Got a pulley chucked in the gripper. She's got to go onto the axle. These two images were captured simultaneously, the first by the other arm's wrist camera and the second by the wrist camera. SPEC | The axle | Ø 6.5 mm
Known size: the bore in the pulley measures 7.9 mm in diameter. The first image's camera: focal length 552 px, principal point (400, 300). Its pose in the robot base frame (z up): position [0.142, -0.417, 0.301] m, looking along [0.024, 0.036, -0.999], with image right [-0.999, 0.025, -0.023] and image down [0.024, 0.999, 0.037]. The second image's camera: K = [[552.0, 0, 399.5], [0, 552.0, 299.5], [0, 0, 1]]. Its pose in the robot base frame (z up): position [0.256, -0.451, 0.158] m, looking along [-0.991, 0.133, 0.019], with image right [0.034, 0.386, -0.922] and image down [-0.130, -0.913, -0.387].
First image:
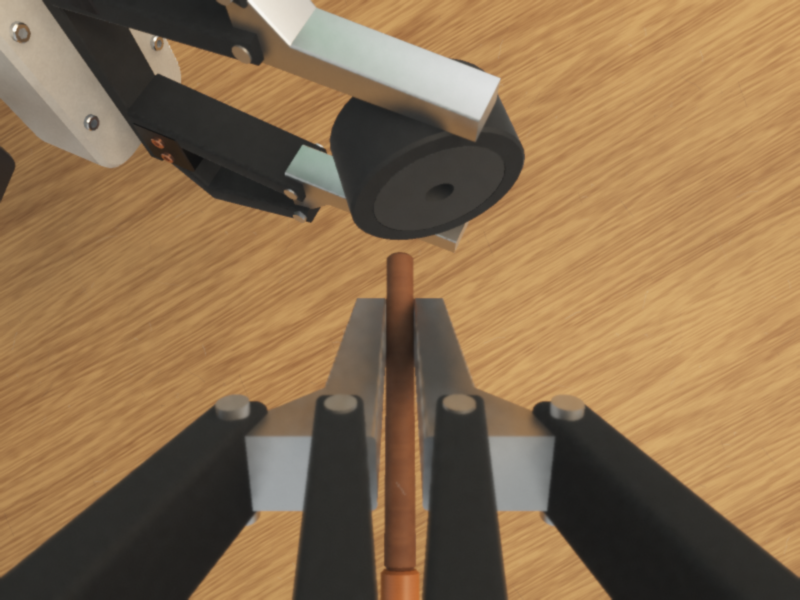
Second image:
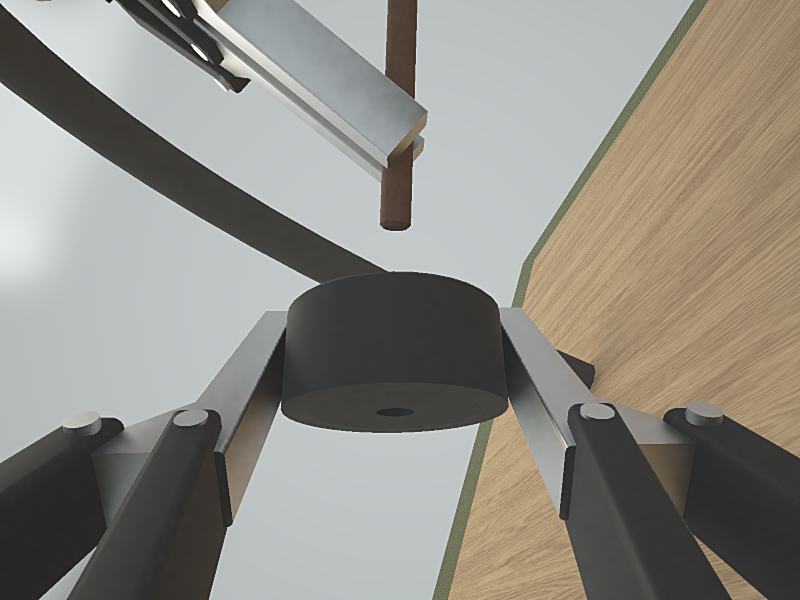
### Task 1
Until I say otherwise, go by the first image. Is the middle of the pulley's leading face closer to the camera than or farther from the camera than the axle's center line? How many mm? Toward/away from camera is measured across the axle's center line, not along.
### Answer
0.6 mm farther
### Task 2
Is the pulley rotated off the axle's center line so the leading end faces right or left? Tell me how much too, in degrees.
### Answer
17° right
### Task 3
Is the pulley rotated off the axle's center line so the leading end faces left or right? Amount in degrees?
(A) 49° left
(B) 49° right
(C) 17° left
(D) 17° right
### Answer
D
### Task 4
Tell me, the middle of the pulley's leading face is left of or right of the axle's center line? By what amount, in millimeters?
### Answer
10.0 mm right
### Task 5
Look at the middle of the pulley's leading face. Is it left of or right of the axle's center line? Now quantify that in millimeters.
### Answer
10.0 mm right
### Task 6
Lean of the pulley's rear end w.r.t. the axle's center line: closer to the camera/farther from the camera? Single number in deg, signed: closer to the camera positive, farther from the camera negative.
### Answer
-2
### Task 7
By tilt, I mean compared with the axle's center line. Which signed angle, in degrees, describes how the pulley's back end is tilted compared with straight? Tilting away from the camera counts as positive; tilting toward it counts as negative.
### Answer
+2°
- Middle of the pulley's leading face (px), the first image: (439, 192)
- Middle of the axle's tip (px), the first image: (400, 256)
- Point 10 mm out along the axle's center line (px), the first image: (400, 219)
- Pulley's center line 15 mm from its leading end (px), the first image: (421, 146)
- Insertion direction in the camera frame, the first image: [0.00, 0.95, -0.32]
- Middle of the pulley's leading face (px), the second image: (393, 316)
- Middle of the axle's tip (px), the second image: (395, 228)
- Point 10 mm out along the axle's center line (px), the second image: (393, 275)
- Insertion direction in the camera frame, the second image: [0.03, -0.99, 0.12]
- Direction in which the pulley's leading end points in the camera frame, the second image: [-0.02, -0.91, 0.40]
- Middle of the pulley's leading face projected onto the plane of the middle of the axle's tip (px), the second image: (396, 239)
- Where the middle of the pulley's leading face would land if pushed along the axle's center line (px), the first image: (441, 256)
